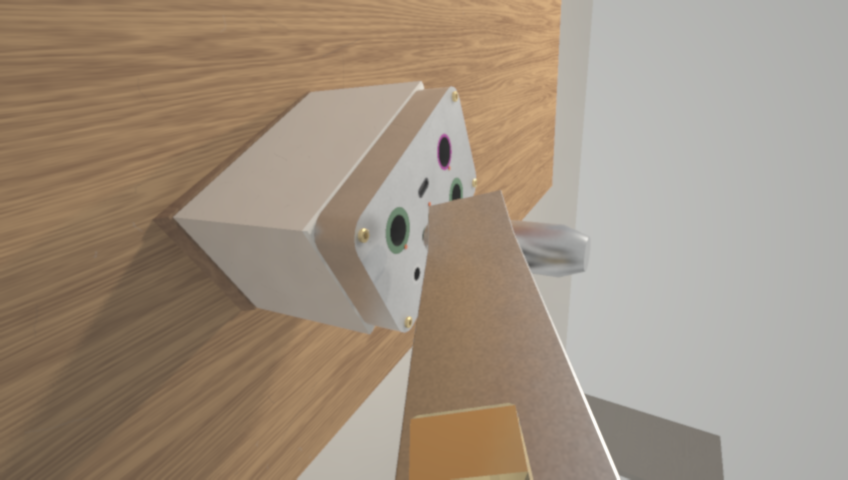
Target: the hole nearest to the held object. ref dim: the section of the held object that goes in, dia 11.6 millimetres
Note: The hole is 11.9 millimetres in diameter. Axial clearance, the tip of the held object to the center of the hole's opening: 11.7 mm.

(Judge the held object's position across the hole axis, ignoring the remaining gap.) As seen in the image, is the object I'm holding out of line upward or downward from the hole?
downward

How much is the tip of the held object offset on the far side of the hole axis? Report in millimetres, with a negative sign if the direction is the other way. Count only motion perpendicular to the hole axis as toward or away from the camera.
1.1

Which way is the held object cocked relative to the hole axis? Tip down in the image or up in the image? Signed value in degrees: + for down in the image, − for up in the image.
-1

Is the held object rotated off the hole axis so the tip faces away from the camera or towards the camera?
Away

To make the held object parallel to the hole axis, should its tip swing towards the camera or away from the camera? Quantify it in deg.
Towards, 3°

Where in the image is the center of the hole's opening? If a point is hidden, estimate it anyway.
(398, 230)

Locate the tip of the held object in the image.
(427, 235)

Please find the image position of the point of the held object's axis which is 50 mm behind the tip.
(575, 252)

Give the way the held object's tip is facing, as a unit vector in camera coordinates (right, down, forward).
[-0.86, -0.11, 0.50]

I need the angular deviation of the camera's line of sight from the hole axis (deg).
60°

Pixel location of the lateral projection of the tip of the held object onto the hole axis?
(426, 233)

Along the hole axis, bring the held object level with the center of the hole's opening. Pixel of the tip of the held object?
(399, 232)
